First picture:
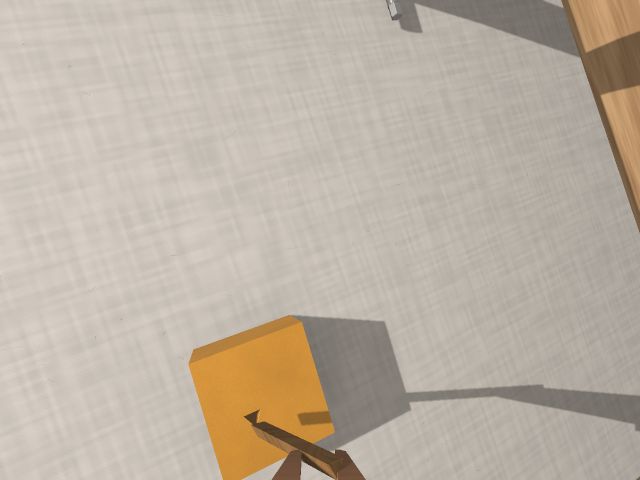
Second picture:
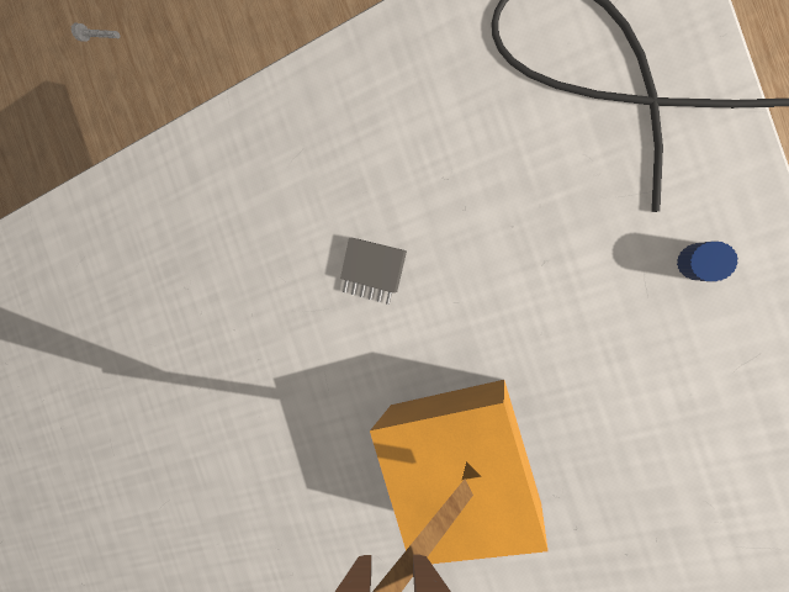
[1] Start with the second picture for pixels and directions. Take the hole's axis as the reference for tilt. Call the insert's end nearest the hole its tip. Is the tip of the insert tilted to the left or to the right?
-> The tip is tilted to the right.

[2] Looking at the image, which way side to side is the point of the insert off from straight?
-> Right

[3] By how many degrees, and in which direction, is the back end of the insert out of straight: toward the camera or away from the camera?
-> 10°, away from the camera

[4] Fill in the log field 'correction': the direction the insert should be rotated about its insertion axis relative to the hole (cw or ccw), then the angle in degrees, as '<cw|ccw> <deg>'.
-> ccw 17
